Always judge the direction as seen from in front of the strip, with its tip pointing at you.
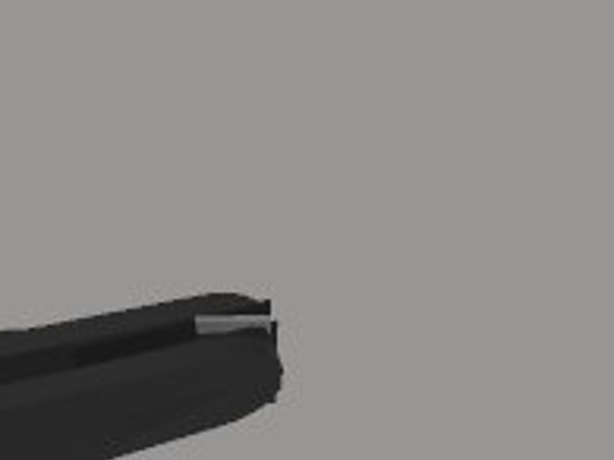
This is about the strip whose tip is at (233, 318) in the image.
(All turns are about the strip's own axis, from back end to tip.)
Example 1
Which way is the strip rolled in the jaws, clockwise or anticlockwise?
clockwise

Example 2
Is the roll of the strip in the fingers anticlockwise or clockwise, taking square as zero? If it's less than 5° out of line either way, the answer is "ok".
clockwise
